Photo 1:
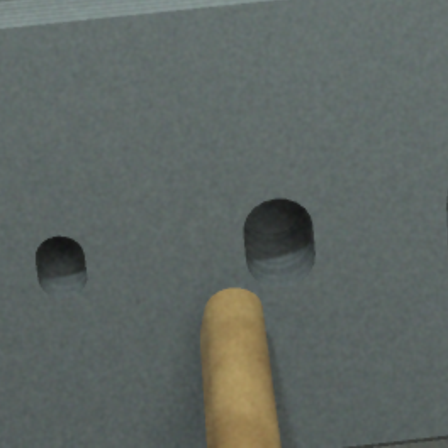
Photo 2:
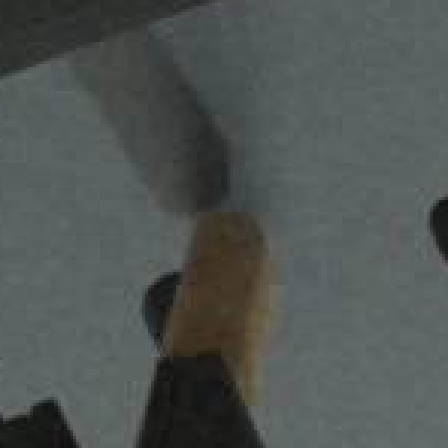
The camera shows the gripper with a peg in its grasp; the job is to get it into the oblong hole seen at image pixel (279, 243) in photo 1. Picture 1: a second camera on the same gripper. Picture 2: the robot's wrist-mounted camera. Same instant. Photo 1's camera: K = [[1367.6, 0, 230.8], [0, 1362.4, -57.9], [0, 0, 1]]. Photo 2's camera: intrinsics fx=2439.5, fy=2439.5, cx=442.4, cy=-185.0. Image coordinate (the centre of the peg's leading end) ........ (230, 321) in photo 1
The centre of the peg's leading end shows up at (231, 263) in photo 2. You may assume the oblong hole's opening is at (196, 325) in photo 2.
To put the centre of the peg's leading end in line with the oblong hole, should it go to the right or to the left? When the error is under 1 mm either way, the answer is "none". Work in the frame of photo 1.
right
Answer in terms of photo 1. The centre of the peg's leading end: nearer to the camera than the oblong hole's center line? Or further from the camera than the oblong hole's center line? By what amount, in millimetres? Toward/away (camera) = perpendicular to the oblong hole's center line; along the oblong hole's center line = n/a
5 mm further
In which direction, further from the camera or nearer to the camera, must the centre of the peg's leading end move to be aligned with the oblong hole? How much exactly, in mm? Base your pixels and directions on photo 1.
5 mm nearer
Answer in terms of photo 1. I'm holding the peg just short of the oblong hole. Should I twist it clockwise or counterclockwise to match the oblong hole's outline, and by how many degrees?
Counterclockwise, 14 degrees.
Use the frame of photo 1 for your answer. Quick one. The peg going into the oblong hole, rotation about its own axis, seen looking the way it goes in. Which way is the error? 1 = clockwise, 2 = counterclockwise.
1
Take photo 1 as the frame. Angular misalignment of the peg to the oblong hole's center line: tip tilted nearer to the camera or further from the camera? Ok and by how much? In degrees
8° nearer
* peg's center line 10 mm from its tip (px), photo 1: (238, 399)
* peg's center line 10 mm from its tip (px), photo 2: (217, 331)
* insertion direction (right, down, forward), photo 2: [-0.03, -0.38, 0.92]
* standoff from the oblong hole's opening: 3 mm
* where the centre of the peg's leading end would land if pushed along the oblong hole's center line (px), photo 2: (233, 237)
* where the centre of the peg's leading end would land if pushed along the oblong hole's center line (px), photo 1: (228, 302)
